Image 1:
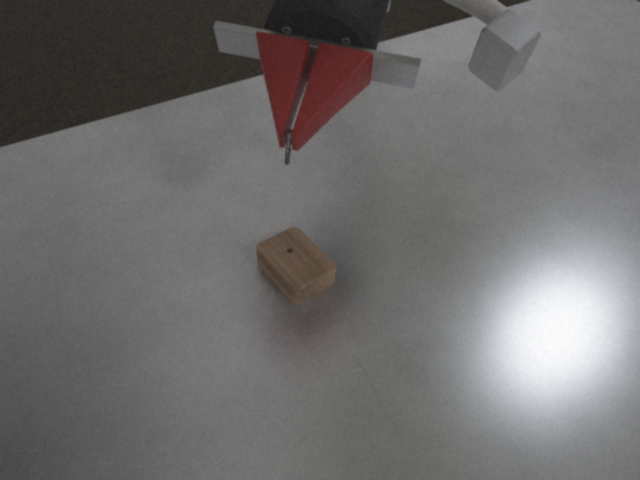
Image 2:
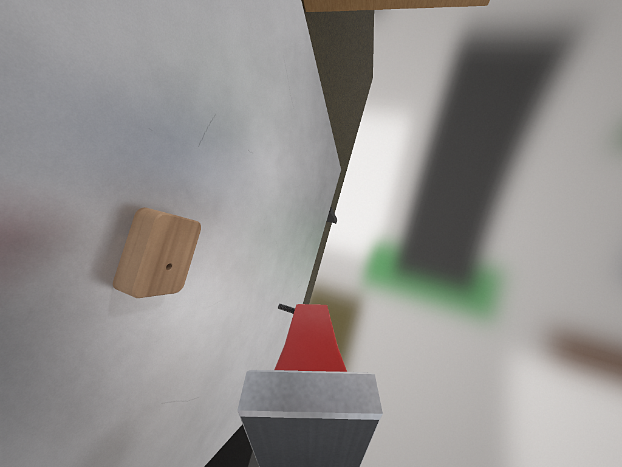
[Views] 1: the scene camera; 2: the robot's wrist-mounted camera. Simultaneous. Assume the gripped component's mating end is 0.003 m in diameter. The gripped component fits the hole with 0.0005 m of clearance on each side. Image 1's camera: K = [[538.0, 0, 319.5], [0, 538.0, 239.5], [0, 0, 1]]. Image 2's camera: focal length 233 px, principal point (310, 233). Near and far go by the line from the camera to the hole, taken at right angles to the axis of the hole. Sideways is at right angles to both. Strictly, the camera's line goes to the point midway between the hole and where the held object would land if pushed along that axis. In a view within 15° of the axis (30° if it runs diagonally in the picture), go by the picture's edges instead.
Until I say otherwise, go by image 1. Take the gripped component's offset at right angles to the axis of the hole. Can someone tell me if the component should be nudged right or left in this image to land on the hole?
It should be nudged right.
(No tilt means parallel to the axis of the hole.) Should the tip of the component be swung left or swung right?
It should be swung right.
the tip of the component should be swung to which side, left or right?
right
